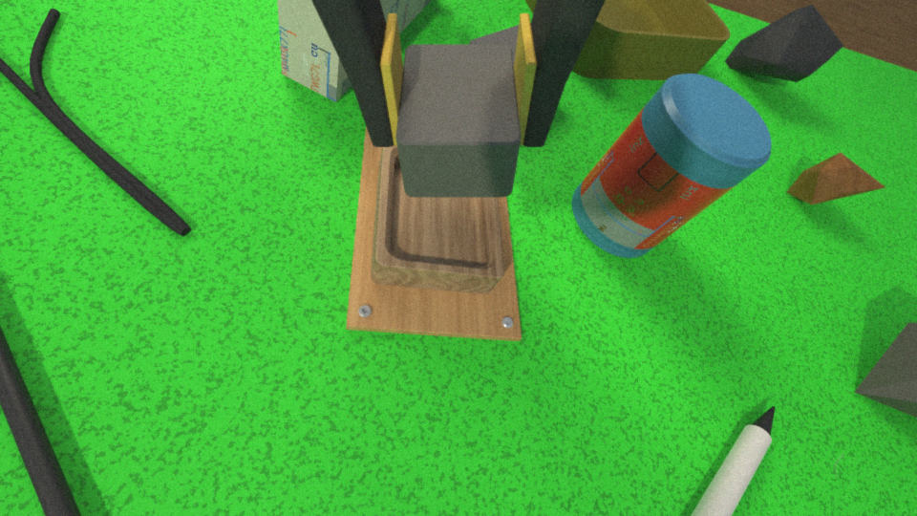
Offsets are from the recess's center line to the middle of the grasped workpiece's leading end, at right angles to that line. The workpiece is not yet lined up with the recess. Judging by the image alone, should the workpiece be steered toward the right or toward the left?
Toward the right

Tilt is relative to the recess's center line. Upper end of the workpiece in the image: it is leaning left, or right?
left

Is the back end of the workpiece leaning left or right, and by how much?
Left, 16.3°

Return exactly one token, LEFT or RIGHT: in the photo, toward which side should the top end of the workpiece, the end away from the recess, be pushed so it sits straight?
RIGHT

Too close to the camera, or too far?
Too far.

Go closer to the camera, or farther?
Closer.

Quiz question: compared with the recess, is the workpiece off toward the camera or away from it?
Away from it

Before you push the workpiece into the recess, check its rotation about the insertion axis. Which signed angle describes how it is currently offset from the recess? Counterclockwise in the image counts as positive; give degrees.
-2.1°

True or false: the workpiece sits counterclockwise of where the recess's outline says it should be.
False.
